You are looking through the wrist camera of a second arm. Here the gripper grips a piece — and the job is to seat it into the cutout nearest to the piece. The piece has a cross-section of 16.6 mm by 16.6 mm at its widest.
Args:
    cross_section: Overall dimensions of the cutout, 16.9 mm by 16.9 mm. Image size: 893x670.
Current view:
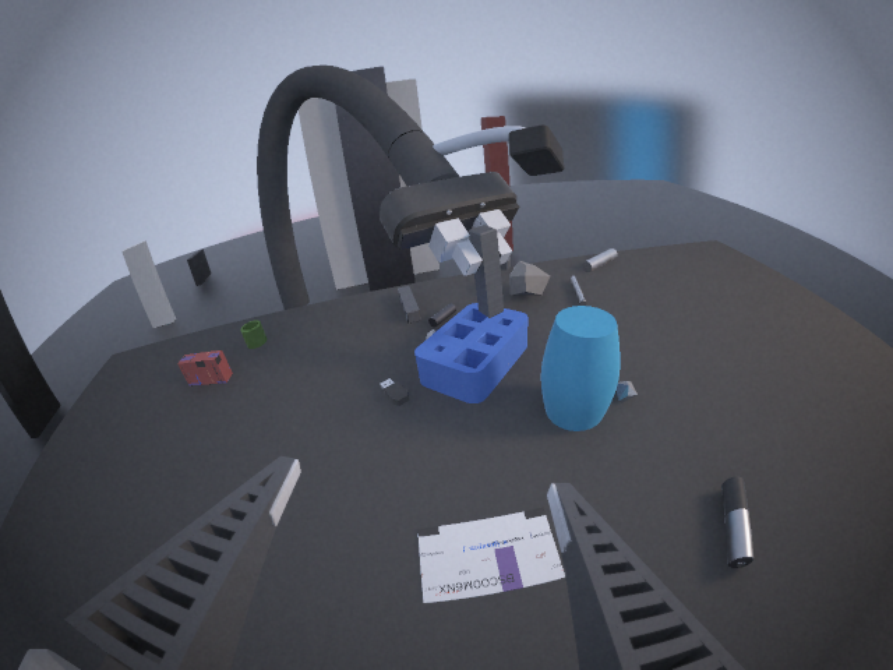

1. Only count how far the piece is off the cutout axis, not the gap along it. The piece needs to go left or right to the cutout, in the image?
Left
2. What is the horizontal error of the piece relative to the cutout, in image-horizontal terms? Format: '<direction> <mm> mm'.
right 3.1 mm
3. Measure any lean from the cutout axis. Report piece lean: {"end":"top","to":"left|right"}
{"end":"top","to":"left"}
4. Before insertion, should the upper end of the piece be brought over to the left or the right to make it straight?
right
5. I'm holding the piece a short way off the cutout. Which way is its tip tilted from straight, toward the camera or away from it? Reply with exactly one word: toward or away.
away
